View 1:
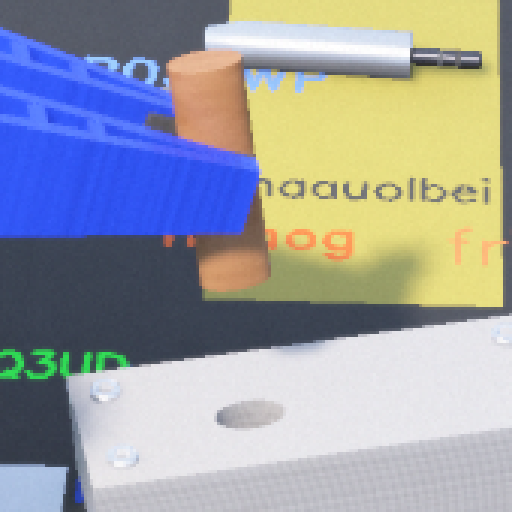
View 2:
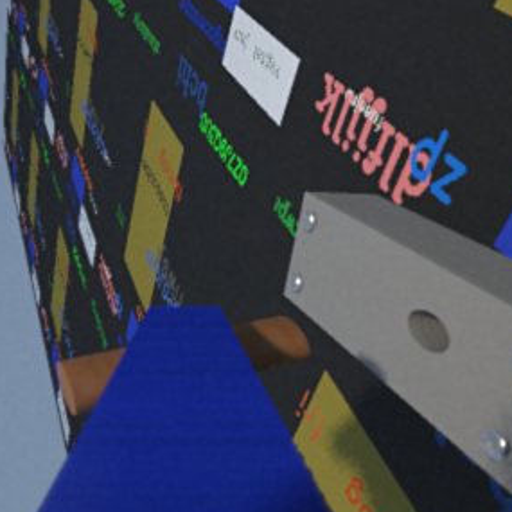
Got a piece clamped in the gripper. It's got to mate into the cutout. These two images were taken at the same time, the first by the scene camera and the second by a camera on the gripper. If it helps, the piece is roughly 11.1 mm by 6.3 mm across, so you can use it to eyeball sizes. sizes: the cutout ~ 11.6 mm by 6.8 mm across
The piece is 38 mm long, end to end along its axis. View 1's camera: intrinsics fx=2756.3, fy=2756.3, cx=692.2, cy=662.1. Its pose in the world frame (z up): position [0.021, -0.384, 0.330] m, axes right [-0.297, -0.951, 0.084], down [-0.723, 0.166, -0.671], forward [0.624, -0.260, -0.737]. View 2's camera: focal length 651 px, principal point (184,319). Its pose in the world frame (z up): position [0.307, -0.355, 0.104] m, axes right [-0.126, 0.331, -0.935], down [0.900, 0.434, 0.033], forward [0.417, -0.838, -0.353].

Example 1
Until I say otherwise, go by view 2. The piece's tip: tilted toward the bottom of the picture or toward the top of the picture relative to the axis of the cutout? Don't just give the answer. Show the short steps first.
Tip at (291,338)
30 mm back along its center line: (116,376)
If it were straight, that would be at (113,346)
The difference has a component of 30.0 px toward the bottom of the picture
At about 6.76 px/mm, that's 30.0 / 6.76 = 4.4 mm
Its tail end leans asin(4.4 / 30) = 8° that way, so its tip points toward the top of the picture
=> Up
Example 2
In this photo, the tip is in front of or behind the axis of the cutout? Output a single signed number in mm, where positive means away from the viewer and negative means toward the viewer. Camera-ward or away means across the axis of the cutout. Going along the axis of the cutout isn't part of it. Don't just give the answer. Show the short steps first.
View 2: tip at (291,338), cutout at (427,330)
View 1: tip at (236,279), cutout at (250,414)
Let g be the gap along the axis, d the offset away from view 2's camera, and s the offset downward in view 2
s ≈ 0.1 mm
In view 2 it looks 21.1 mm out along the axis: 0.75 g + 0.66 d = 21.1
In view 1 it looks -1.1 mm across the axis (right is positive): 0.79 d - 0.62 s = -1.1
Solving: g = 29.3 mm, d = -1.3 mm
=> -1.3
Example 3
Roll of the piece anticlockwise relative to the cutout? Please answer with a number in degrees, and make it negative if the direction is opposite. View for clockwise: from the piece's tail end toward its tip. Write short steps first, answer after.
Across its tip, its midline runs from (289,354) to (292,321)
Matched to the cutout, that would run from (289,354) to (292,321)
So it's rolled about 0°
=> 0
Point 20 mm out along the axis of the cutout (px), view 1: (245,320)
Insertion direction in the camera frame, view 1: [-0.08, 0.67, 0.74]
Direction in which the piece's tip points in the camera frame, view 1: [0.02, 0.75, 0.66]
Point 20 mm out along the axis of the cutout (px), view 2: (334,335)
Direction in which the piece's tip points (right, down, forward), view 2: [0.92, -0.18, 0.34]
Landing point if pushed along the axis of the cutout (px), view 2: (433,331)
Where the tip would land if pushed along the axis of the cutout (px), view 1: (243,417)
